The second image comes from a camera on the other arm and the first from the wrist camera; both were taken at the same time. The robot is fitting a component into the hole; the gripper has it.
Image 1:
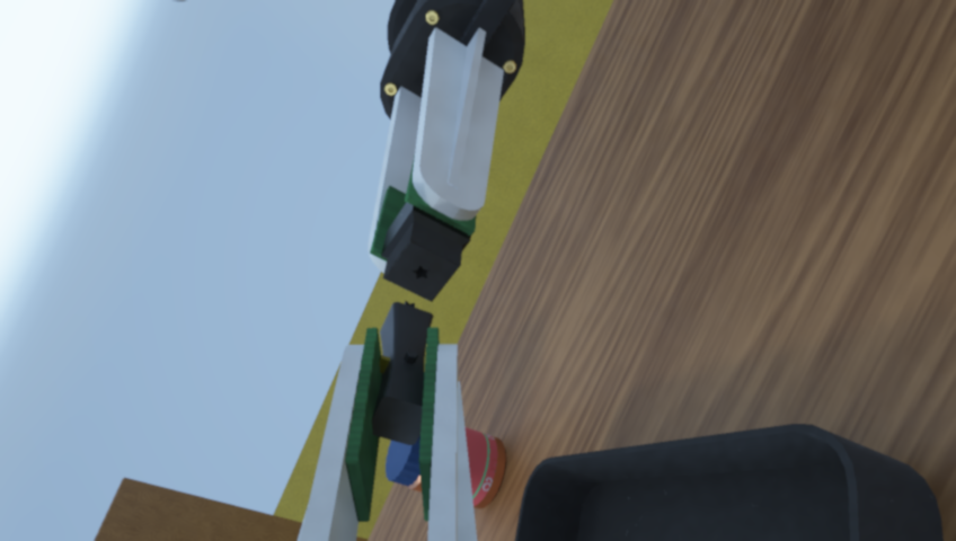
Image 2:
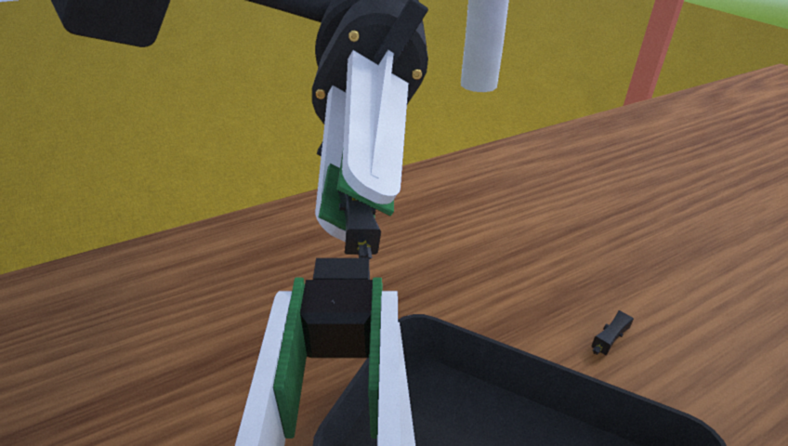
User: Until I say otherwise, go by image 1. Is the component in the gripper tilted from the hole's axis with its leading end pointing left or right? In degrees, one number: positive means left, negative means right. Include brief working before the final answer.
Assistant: Leading end at (407, 306)
30 mm back along its center line: (401, 386)
If it were straight, that would be at (391, 398)
The difference has a component of 8.0 px right
At about 4.69 px/mm, that's 8.0 / 4.69 = 1.7 mm
Its rear end leans asin(1.7 / 30) = 3° that way, so its leading end points left
Answer: 3

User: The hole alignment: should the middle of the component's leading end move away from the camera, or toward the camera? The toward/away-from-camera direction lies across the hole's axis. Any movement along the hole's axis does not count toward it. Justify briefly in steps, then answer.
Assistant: Image 1: leading end at (407, 306), hole at (421, 272)
Image 2: leading end at (365, 258), hole at (344, 275)
Let g be the gap along the axis, d the offset away from image 1's camera, and s the offset to the right in image 1
s ≈ -1.9 mm
In image 1 it looks 9.0 mm out along the axis: 0.63 g + 0.78 d + 0.01 s = 9.0
In image 2 it looks 5.6 mm out along the axis: 0.7 g - 0.17 d - 0.69 s = 5.6
Solving: g = 7.5 mm, d = 5.5 mm
Answer: Toward

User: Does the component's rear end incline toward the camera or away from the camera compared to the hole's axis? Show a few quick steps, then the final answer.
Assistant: If it were straight, the component would be seen about 42° from end-on
It's seen about 34° from end-on
Its rear end leans 42 - 34 = 8° toward the camera, so its leading end points away from the camera
Answer: Toward

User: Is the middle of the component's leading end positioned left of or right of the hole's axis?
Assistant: Left
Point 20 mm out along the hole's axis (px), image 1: (412, 326)
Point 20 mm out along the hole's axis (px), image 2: (348, 231)
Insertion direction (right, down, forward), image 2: [0.00, 0.63, -0.78]
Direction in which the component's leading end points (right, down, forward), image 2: [0.15, 0.62, -0.77]
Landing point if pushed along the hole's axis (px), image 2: (364, 276)
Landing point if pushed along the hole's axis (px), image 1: (411, 287)
